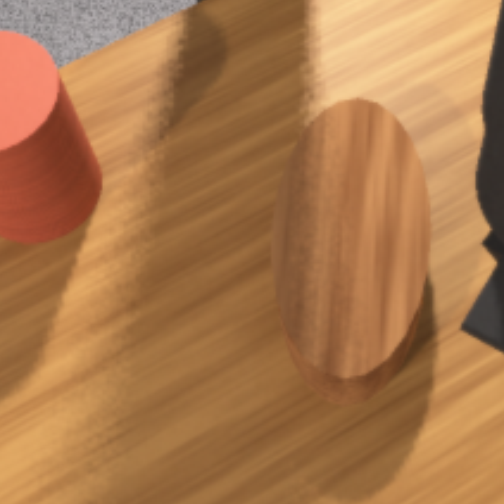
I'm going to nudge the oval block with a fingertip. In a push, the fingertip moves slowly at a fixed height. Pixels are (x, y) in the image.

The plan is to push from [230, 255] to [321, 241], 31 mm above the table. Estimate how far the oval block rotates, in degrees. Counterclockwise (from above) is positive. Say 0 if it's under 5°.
0
